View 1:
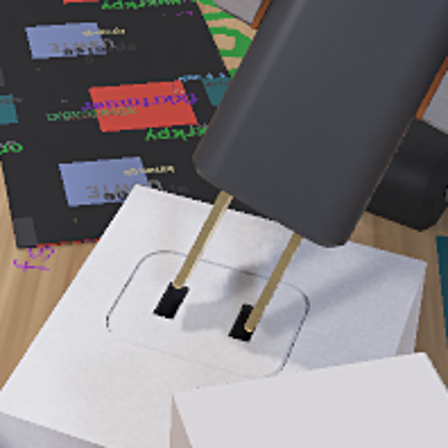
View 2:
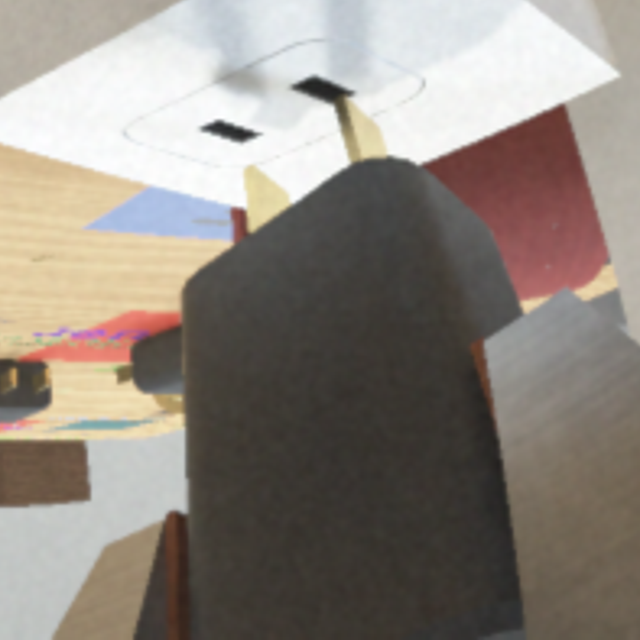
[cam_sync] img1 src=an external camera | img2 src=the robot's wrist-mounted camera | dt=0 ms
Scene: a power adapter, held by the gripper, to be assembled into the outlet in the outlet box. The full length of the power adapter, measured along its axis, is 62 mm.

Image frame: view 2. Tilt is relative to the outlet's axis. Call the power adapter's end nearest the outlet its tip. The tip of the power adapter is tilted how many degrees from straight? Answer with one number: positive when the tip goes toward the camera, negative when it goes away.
-31°

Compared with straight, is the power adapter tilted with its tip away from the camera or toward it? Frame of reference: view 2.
It's tilted with its tip away from the camera.

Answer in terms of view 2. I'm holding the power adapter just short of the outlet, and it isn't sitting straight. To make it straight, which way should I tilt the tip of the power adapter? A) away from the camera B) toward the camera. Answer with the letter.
B

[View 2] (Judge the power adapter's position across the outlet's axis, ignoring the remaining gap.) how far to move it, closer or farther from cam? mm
closer, 1.3 mm

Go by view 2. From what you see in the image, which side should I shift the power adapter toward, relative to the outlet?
The left
